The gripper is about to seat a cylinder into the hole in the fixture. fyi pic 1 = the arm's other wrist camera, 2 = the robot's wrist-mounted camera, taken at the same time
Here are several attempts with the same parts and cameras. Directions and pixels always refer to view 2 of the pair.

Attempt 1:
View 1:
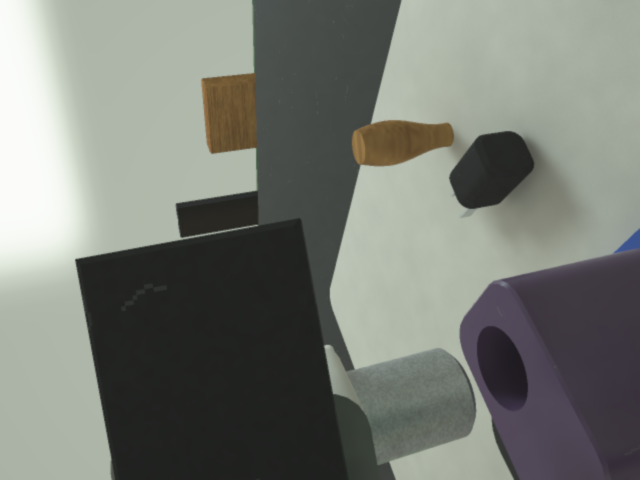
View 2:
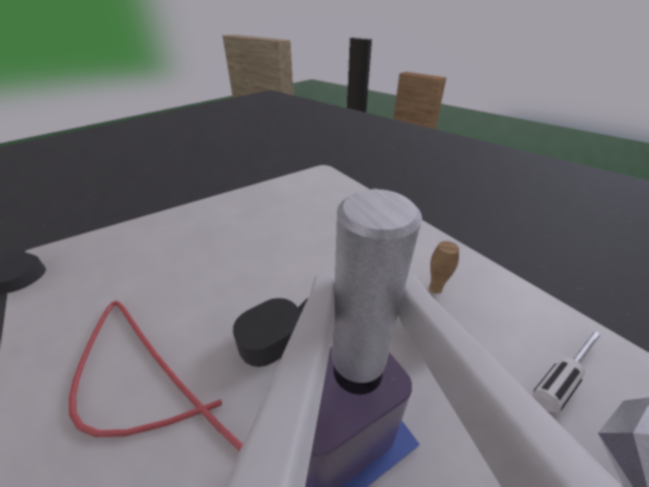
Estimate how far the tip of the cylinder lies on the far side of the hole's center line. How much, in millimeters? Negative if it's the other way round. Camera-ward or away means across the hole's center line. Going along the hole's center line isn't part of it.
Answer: -5.1

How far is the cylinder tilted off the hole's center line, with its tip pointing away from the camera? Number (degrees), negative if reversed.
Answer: 2

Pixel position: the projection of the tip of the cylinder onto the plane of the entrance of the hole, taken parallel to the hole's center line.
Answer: (356, 378)

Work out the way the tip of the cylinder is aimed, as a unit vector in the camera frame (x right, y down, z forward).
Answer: [0.00, 0.77, 0.64]

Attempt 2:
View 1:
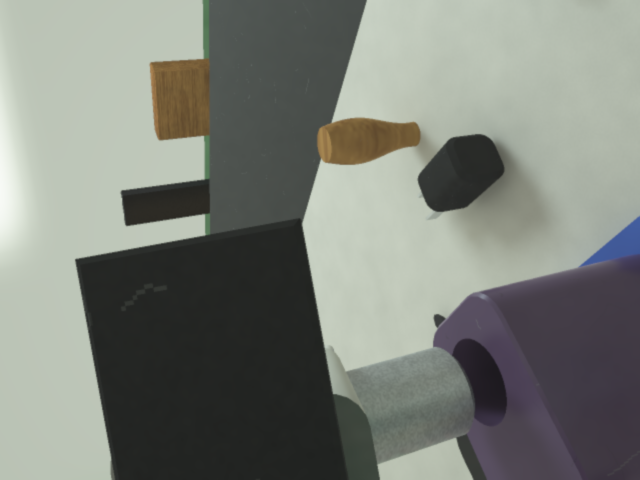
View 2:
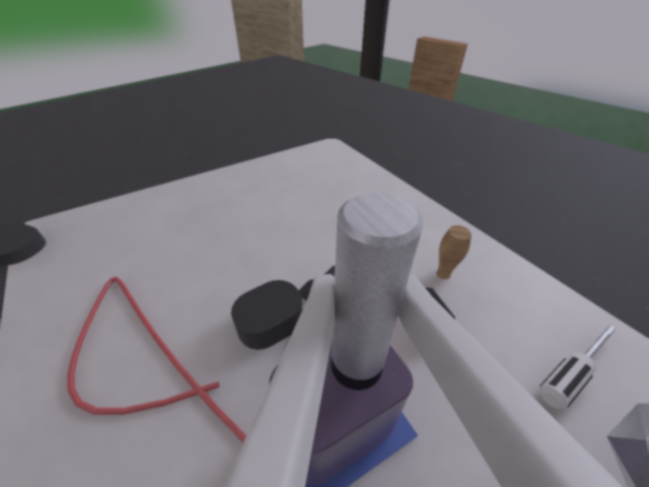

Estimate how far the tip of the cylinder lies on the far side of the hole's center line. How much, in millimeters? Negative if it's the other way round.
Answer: 0.2

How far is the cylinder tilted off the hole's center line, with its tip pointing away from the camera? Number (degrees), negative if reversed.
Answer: 0

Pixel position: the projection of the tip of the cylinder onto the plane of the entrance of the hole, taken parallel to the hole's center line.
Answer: (356, 363)

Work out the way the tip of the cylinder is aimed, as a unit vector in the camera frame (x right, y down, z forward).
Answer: [0.00, 0.74, 0.68]
